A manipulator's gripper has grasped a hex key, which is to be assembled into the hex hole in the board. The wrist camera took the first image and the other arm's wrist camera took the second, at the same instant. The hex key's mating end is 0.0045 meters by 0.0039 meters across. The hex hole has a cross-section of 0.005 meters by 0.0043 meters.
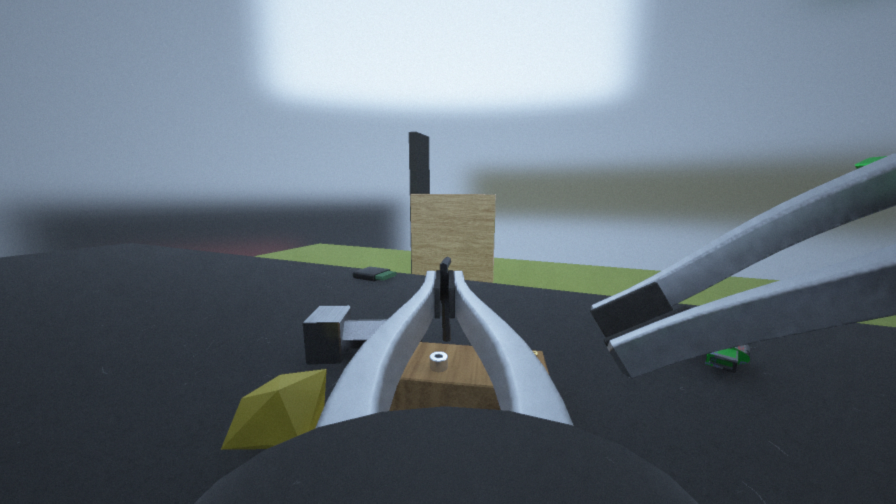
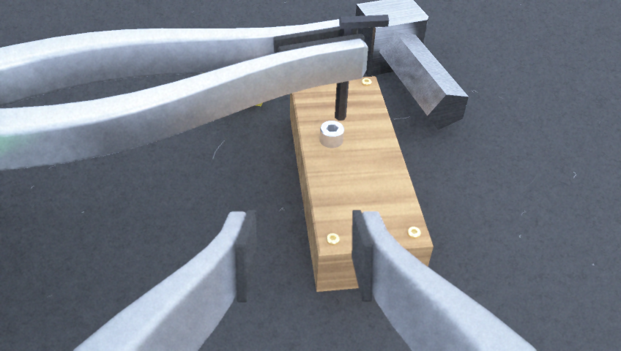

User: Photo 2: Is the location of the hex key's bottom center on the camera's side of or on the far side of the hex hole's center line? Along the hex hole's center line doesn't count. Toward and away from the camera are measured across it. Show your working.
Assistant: Photo 2: bottom at (340, 117), hex hole at (332, 127)
Photo 1: bottom at (446, 340), hex hole at (438, 356)
Let g be the gap along the axis, d the offset away from photo 2's camera, and s the offset to the right in photo 2
s ≈ 2.8 mm
In photo 2 it looks 3.9 mm out along the axis: 0.77 g + 0.64 d - 0.01 s = 3.9
In photo 1 it looks 4.2 mm across the axis (right is positive): -0.93 d + 0.37 s = 4.2
Solving: g = 7.9 mm, d = -3.4 mm
So: Camera's side

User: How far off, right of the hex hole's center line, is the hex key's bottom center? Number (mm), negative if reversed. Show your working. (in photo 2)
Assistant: Bottom at (340, 117), hex hole at (332, 127)
Gap along the axis ≈ 8.0 mm
Pushed straight in, it lands at (339, 134)
Its miss has a component of 7.3 px right
Scale that way ≈ 2.59 px/mm
Offset = 7.3 / 2.59 = 2.8 mm
So: 2.8

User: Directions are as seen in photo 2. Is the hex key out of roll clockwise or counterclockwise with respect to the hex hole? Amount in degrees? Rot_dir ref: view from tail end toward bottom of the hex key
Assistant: Can't tell exactly from this view: somewhere between 20 degrees clockwise and 9 degrees counterclockwise. A closer look or another angle would help.
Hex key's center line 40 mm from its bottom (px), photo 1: (443, 264)
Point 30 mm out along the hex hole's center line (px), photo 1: (438, 300)
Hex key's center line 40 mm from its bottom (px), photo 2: (346, 20)
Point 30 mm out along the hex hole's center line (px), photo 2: (336, 62)
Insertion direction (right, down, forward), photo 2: [-0.02, 0.71, 0.70]
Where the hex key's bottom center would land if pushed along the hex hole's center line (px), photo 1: (446, 354)
